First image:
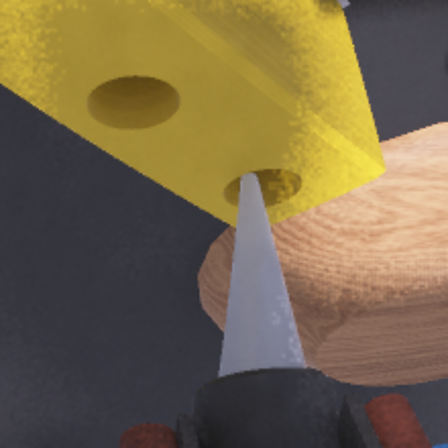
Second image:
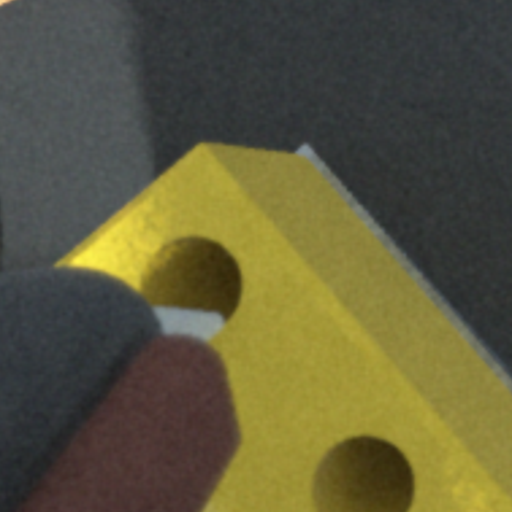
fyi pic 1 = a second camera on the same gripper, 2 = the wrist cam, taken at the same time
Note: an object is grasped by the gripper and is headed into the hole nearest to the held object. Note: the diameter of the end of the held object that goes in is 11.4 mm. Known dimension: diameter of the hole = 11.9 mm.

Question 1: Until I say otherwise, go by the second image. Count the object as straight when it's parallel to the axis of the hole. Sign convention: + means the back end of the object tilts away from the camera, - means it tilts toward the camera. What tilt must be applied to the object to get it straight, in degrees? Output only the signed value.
+2

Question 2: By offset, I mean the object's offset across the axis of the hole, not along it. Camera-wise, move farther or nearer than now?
Farther

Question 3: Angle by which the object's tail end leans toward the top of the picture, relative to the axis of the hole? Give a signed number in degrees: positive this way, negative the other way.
-1

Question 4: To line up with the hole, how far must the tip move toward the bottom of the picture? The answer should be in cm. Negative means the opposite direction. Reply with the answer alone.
-0.5
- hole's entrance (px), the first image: (263, 189)
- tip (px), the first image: (249, 177)
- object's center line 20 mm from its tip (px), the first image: (258, 300)
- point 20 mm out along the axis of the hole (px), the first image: (279, 309)
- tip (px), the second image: (213, 322)
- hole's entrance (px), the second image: (191, 286)
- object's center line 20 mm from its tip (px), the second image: (135, 345)
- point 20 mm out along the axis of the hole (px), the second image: (101, 302)
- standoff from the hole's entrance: 0.0 cm
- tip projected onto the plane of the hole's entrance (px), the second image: (214, 322)
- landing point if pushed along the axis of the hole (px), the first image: (248, 176)
